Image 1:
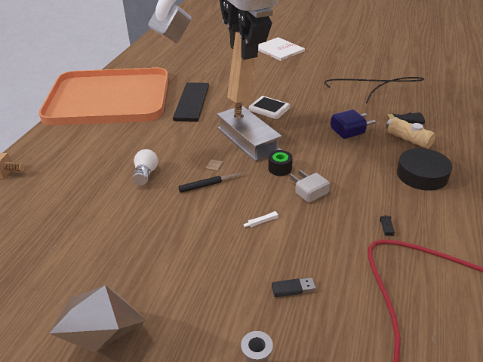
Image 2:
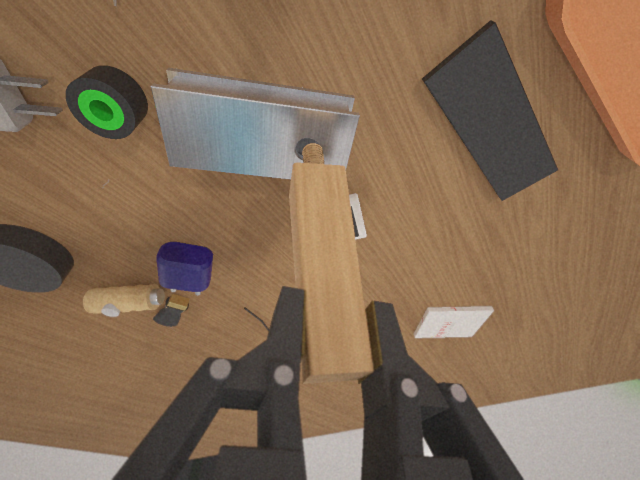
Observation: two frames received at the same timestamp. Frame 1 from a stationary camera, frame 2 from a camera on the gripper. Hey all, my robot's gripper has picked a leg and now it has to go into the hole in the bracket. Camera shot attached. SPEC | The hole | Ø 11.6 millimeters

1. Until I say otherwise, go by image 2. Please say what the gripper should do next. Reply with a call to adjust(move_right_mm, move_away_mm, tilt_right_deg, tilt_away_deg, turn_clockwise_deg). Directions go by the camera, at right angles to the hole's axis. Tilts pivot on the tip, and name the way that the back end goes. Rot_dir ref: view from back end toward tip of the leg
adjust(-2.5, 0.2, -3, -12, 0)
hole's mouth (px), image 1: (238, 116)
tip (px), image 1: (237, 114)
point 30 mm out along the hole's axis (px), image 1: (238, 94)
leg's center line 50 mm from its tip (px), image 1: (241, 75)
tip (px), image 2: (312, 150)
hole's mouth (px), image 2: (307, 149)
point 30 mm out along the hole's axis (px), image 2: (307, 186)
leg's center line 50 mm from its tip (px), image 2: (321, 238)
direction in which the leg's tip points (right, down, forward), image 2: [-0.08, -0.85, 0.52]
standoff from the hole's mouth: 1.3 mm
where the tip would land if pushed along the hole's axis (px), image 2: (312, 149)
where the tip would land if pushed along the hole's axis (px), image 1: (237, 115)

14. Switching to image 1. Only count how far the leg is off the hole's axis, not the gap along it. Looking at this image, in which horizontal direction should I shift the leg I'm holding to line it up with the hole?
To the right.
